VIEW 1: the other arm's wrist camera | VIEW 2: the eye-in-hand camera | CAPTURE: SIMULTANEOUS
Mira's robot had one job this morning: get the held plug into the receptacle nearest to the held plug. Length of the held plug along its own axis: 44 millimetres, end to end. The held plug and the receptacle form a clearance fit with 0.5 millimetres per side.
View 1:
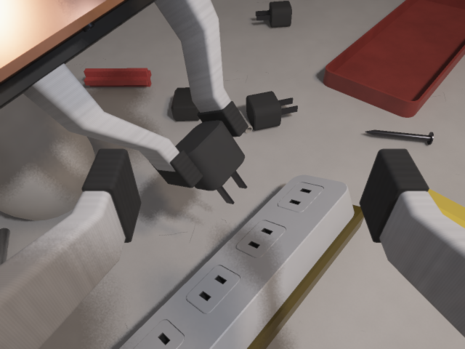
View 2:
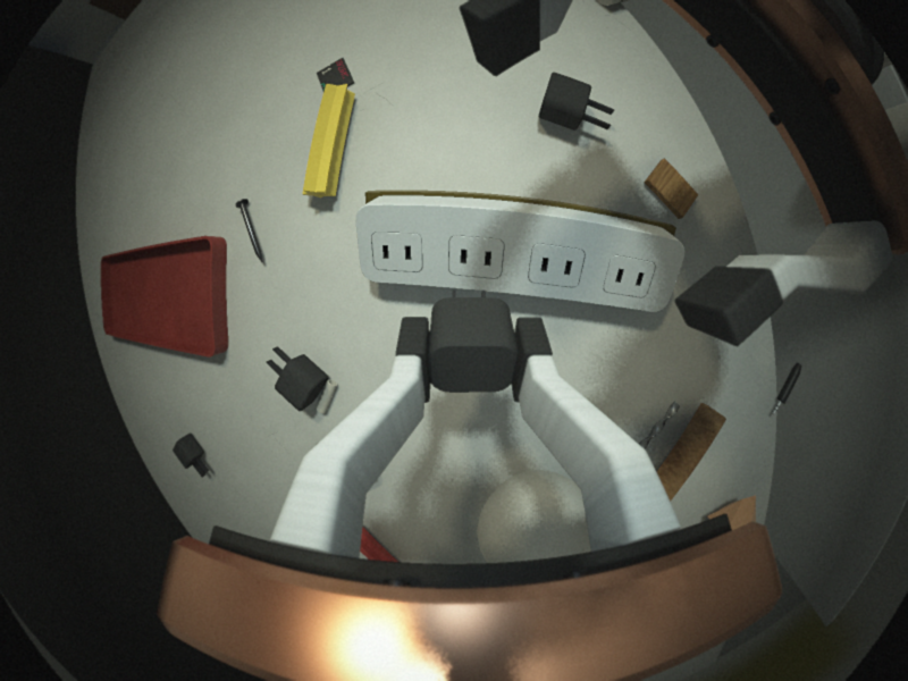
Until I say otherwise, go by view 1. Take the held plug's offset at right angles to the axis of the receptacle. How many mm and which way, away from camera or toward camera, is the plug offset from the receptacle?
4.3 mm away from the camera.
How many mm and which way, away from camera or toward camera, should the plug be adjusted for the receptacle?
4.3 mm toward the camera.
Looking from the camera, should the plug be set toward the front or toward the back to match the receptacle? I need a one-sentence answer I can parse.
It should be set toward the front.
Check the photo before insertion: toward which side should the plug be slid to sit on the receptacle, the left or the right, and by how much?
The right, 2.3 mm
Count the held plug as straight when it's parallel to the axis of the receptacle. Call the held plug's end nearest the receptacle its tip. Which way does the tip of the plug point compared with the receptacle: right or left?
Right
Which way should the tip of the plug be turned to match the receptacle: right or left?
Left
